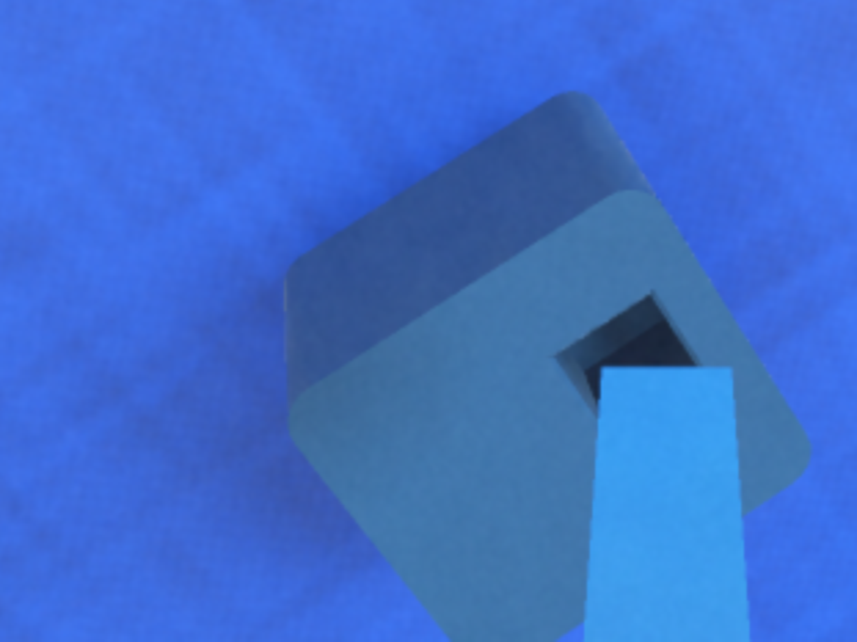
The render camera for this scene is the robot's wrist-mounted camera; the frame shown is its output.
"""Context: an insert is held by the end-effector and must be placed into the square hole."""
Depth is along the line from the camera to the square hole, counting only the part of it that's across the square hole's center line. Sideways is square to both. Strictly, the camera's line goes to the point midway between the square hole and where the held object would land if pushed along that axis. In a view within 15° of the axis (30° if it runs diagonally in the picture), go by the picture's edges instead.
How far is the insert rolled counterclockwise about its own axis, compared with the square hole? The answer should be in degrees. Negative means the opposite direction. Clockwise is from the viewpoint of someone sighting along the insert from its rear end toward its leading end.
-29.0
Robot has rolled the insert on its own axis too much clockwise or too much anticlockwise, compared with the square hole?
clockwise
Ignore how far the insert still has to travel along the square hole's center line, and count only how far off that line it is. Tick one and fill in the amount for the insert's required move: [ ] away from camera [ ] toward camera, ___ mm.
Away from camera, 16.3 mm
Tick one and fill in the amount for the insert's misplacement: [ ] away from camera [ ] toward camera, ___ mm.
Toward camera, 16.3 mm
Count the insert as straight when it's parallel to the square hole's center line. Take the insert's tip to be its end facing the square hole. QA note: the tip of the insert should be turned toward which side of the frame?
Left
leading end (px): [666, 422]
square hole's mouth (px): [630, 369]
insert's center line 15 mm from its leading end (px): [666, 533]
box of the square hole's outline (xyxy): [554, 296, 705, 440]
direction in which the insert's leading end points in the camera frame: [0.00, -0.34, 0.94]
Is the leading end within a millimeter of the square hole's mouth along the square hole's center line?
no
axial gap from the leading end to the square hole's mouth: 3.78 cm
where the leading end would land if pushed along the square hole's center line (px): [585, 251]
